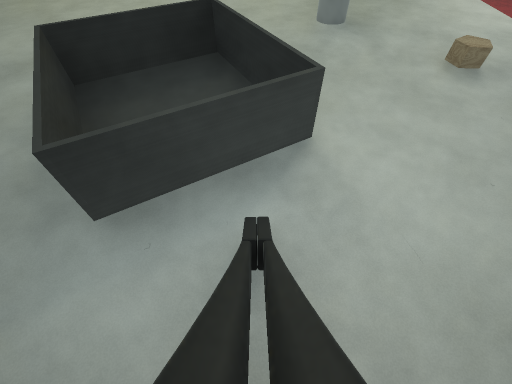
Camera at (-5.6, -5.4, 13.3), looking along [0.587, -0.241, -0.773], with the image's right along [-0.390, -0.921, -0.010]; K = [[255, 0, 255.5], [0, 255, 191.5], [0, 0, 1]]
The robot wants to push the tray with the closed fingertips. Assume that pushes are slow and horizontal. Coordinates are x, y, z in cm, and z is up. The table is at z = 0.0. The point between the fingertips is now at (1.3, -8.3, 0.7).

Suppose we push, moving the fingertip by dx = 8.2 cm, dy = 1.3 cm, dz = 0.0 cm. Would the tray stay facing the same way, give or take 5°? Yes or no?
Yes
